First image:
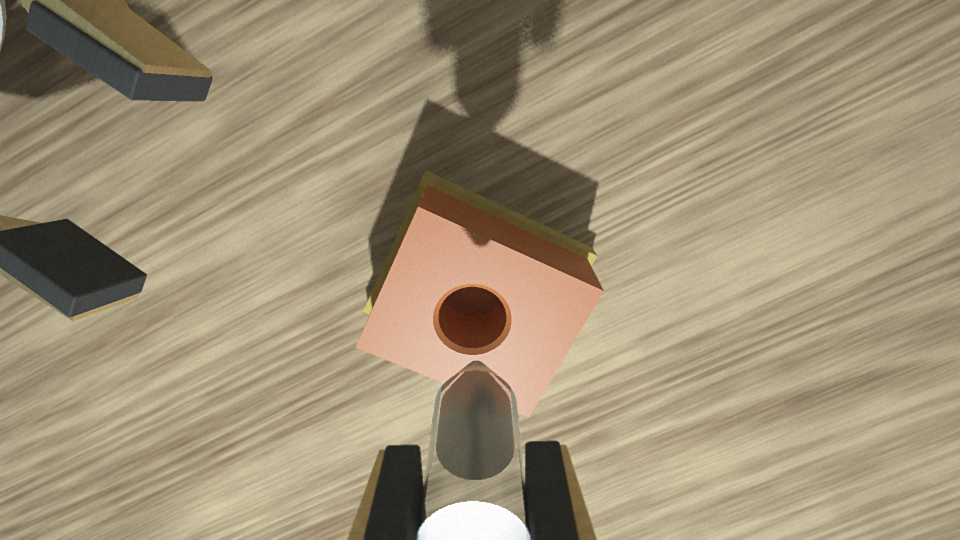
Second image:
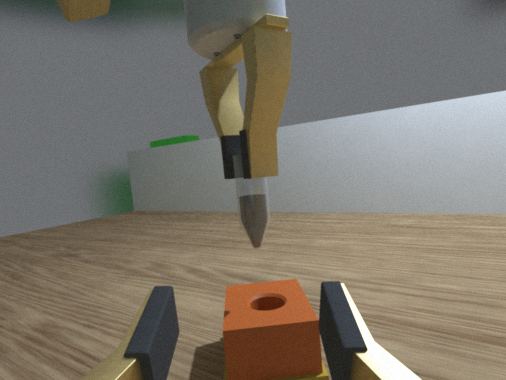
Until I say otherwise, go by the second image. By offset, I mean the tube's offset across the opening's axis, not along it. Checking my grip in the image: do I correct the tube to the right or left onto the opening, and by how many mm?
Right, 4.0 mm
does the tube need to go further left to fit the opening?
no
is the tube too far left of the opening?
yes
